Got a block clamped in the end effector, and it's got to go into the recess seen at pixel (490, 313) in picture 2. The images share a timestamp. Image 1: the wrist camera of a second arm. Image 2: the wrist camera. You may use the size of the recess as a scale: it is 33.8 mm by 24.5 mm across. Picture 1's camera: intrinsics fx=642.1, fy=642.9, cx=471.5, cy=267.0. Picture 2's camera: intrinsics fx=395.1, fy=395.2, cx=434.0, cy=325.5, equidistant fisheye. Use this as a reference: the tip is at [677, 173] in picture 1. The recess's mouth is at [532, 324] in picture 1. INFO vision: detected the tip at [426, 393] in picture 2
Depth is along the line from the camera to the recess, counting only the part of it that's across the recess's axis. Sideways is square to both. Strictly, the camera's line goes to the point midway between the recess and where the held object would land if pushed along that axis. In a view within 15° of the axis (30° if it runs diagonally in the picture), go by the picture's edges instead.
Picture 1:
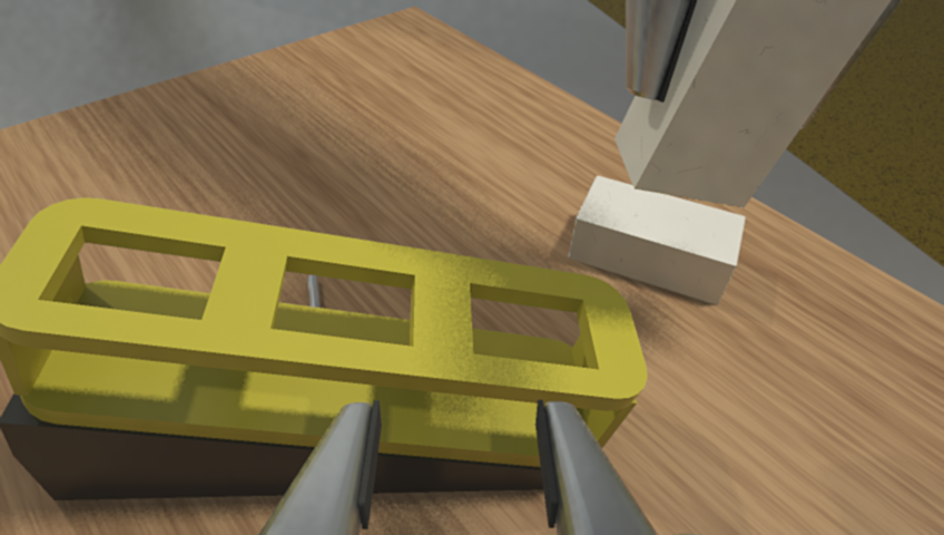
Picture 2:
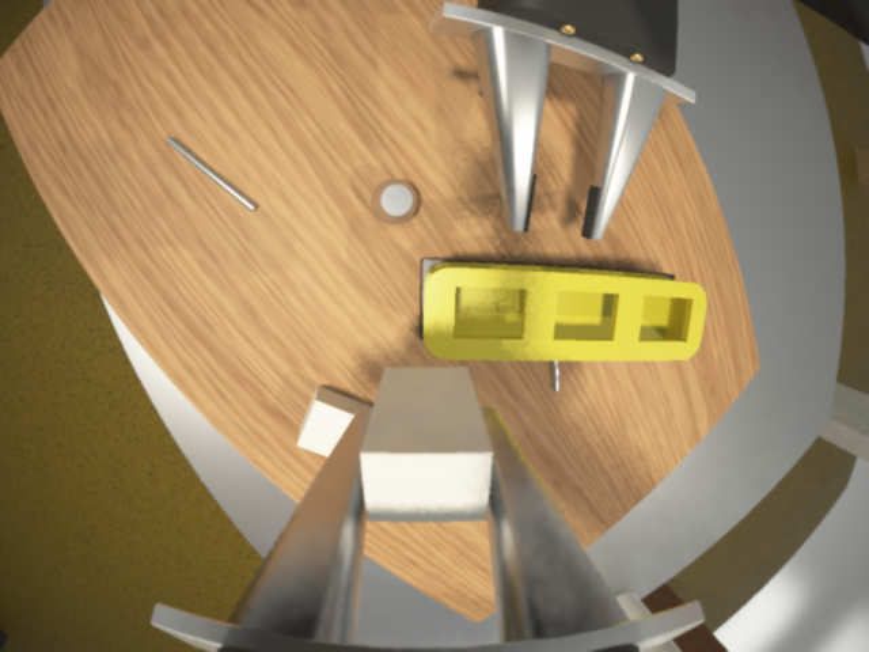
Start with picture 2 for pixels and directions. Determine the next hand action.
Shift the block 35.3 mm right and 12.9 mm to the near side. Then push it straight in.
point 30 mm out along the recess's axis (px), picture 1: [572, 244]
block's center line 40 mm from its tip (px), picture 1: [761, 28]
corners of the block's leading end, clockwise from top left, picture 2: [385, 366], [467, 366], [465, 417], [387, 418]
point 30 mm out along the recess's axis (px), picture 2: [502, 329]
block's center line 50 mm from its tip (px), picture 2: [426, 466]
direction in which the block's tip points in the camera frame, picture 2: [-0.02, -0.23, 0.97]
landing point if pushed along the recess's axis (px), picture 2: [426, 360]
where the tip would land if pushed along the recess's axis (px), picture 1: [615, 278]
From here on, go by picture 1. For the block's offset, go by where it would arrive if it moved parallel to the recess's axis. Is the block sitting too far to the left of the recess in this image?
No
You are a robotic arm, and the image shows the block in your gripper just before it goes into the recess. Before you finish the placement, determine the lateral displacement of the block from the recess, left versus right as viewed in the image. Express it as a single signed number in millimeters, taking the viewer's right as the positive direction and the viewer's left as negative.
+14.2 mm
